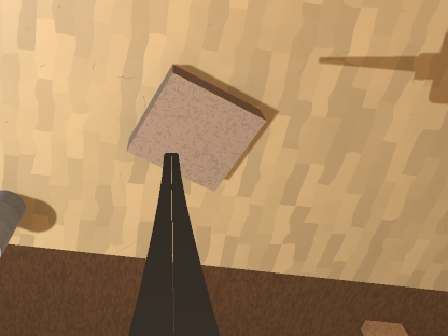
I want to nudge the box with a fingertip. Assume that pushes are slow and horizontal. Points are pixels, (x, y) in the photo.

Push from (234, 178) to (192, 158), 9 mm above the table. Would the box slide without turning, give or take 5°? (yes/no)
no
